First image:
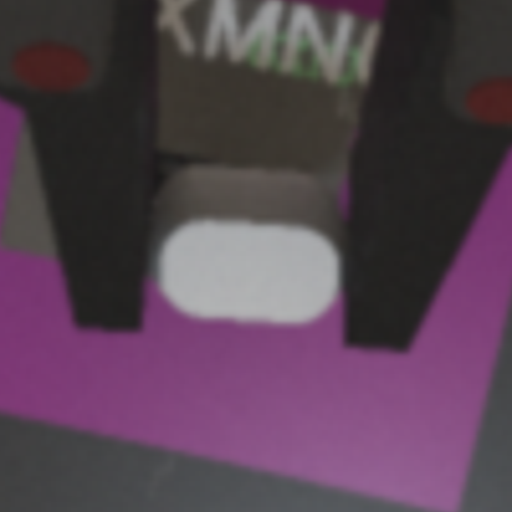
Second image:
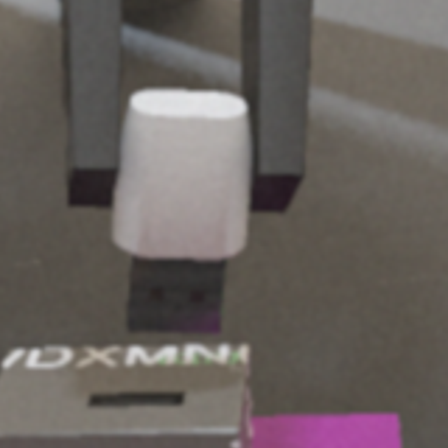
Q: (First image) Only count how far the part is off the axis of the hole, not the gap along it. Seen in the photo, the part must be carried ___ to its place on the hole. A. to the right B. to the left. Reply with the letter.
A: B

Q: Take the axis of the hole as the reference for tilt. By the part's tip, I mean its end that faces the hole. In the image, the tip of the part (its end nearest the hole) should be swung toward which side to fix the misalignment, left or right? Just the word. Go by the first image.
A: right

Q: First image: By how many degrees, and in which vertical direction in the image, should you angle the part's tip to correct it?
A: 10° down

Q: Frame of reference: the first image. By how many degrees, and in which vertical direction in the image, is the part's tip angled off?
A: 10° up

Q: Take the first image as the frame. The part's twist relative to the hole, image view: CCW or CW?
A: CCW

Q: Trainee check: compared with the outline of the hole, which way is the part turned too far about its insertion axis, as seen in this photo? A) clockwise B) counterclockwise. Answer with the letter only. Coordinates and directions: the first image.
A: B
